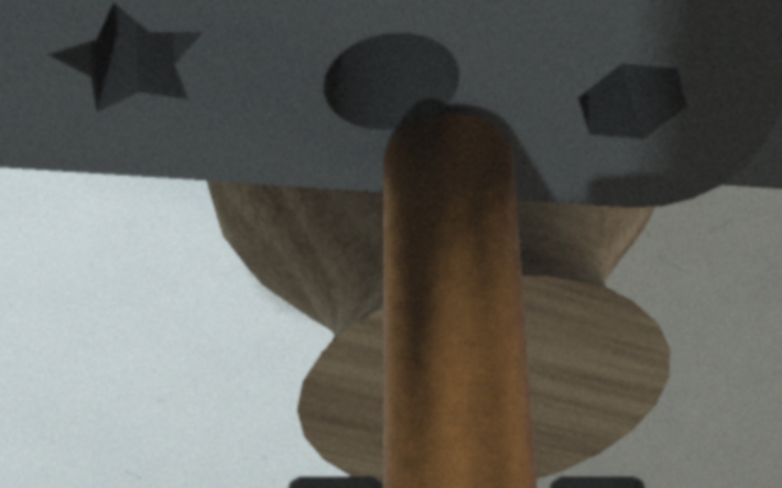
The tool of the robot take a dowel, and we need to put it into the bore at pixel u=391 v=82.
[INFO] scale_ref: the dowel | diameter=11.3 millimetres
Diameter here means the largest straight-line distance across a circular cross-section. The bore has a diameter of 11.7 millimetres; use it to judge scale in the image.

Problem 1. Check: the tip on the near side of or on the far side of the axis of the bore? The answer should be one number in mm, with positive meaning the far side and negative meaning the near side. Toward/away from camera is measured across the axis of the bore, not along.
+8.8
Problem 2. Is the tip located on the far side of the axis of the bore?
yes
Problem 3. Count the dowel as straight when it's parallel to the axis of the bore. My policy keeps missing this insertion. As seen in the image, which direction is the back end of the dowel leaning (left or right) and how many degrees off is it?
Left, 6 degrees
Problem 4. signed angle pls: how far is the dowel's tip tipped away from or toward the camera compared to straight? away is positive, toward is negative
+3°
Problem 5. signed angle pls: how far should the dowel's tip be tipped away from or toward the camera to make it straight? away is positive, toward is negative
-3°
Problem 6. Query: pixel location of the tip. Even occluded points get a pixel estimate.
[447, 151]
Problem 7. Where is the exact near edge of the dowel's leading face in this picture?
[441, 114]
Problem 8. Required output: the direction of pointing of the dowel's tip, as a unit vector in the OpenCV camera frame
[-0.01, -0.71, 0.70]
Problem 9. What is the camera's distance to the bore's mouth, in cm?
14.2 cm
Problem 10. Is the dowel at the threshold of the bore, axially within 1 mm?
yes
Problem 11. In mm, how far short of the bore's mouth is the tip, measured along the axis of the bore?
1.0 mm
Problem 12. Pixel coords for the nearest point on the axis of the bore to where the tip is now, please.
[393, 90]
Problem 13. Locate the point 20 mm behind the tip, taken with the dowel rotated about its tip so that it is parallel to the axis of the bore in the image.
[483, 334]
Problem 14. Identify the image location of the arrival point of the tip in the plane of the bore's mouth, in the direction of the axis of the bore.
[446, 143]
